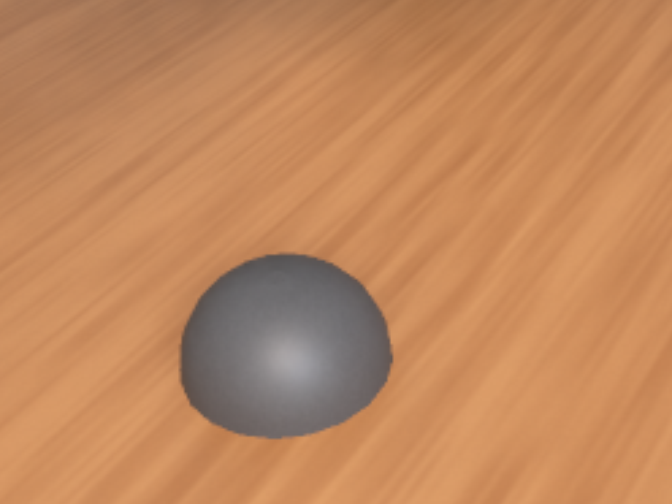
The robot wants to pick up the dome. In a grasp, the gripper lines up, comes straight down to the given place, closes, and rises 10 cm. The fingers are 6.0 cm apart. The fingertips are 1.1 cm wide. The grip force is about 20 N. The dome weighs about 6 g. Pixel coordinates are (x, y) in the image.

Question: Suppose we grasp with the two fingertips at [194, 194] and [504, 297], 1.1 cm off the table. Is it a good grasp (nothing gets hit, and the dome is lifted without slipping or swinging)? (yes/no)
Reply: no
